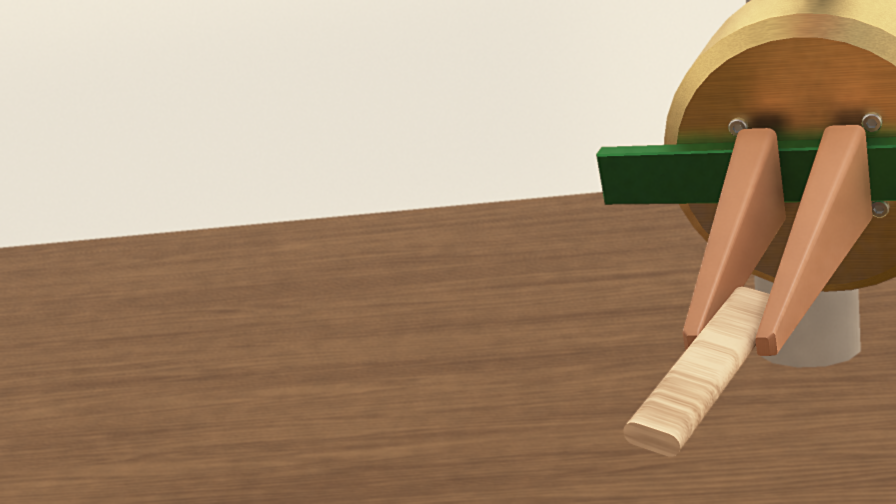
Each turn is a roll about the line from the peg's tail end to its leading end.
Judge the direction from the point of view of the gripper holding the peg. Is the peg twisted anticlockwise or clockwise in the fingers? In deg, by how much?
14.5° anticlockwise
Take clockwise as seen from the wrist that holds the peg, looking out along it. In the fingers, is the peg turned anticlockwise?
yes
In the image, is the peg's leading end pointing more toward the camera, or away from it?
toward
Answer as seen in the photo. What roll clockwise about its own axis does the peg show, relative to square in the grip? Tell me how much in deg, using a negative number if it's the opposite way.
14.5
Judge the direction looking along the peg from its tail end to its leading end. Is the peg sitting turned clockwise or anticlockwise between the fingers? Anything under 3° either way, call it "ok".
anticlockwise
